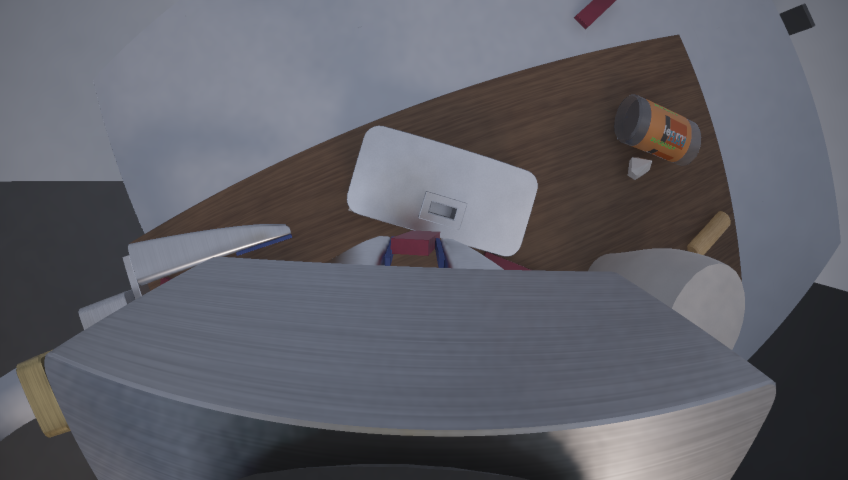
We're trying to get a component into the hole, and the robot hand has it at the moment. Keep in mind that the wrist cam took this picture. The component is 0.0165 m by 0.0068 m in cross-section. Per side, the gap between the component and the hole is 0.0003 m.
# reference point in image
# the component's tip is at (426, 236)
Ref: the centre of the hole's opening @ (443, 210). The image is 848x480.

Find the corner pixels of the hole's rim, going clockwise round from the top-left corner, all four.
(432, 201), (457, 208), (454, 219), (429, 212)

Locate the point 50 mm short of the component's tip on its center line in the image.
(413, 244)

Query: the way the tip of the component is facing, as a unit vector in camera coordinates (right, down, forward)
[0.15, -0.08, 0.99]

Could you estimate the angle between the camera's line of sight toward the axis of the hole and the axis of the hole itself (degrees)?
6.0 deg

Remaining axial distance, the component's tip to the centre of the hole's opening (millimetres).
Hard to tell when looking along the axis: about 6 to 30 mm. A look from the side would settle it.

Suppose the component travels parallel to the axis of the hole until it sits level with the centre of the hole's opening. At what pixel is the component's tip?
(424, 233)

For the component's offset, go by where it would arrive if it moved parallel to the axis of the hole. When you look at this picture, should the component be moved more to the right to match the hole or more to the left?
right

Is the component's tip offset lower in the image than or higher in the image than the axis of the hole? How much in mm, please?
Lower, 14.7 mm

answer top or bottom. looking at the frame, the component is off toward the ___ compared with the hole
bottom

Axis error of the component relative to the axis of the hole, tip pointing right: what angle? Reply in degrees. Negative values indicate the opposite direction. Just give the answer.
9.6

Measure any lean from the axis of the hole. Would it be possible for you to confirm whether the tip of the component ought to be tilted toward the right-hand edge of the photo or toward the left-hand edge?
It ought to be tilted toward the left-hand edge.

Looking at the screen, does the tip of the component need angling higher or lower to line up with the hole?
Higher

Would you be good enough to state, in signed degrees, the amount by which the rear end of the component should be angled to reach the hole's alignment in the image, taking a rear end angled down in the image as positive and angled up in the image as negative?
+2.2°

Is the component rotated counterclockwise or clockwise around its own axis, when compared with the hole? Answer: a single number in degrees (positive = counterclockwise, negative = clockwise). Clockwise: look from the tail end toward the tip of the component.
14.1

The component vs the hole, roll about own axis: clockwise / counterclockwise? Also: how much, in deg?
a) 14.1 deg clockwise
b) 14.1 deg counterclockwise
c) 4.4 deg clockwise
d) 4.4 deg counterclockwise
b
